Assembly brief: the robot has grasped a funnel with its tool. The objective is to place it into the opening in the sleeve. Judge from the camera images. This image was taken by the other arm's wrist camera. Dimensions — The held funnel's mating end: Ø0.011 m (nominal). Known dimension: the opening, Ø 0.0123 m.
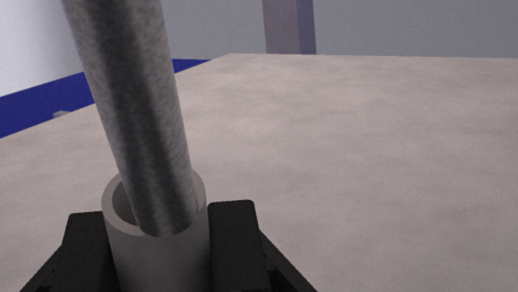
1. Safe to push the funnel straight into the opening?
No. Swing the funnel's tail end 5 deg to the right and 2 deg nearer to the camera, pivoting on its tip. Shift the funnel 1.6 mm to the left and 5.9 mm further from the camera. Then slide it straight in.
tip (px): x=167, y=211
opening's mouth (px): x=153, y=194
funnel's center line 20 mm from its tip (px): x=134, y=88
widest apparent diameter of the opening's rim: 84 px
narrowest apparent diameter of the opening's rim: 59 px
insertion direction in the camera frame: [0.10, 0.86, 0.50]
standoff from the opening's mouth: 2.2 mm
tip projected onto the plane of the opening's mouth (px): x=168, y=223
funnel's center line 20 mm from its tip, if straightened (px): x=149, y=89
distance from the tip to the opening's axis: 6.1 mm
